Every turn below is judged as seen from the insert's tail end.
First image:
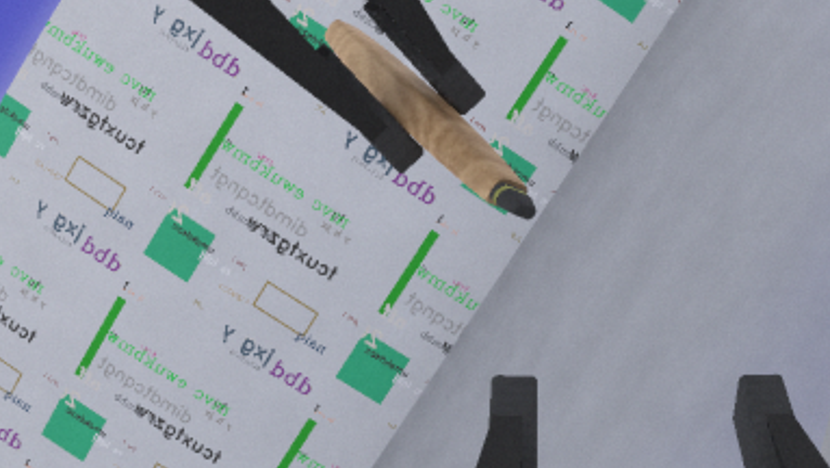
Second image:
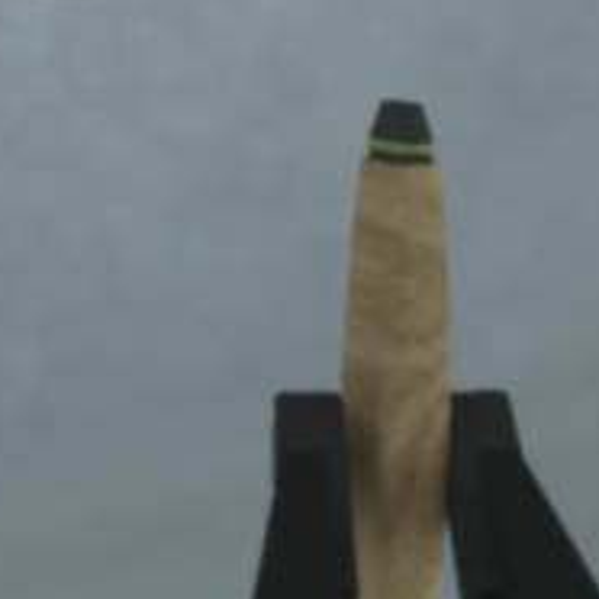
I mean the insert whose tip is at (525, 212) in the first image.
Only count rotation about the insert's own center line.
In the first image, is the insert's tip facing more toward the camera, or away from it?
Toward
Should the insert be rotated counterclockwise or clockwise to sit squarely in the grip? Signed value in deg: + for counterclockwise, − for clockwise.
18.5
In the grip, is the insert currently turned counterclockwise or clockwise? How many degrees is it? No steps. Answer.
Clockwise, 18.5 degrees
